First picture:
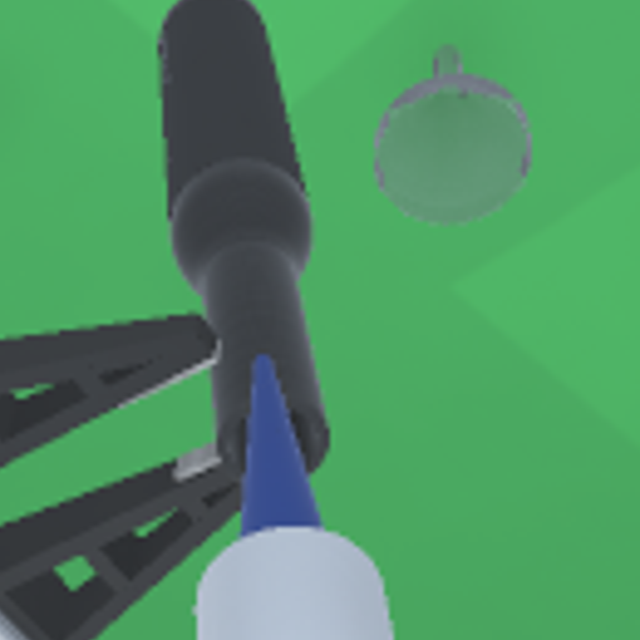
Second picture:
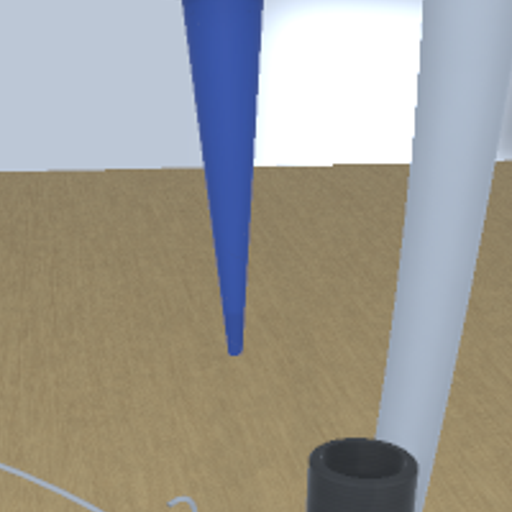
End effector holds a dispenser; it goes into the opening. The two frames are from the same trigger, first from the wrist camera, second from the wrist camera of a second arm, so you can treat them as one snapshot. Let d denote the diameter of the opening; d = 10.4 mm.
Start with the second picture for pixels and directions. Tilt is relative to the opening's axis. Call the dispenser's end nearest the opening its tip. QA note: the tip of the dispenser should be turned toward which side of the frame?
Left
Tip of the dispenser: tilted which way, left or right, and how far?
2° to the right
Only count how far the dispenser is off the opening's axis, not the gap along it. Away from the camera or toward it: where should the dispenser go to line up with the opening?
Toward it
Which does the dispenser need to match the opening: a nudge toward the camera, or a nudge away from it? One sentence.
It needs a nudge toward the camera.
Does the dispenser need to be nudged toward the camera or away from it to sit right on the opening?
Toward it
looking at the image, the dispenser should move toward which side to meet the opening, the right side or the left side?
the right side
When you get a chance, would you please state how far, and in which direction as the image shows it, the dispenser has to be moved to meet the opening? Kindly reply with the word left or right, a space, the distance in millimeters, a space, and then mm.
right 16 mm
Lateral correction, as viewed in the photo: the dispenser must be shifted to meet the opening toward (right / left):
Right
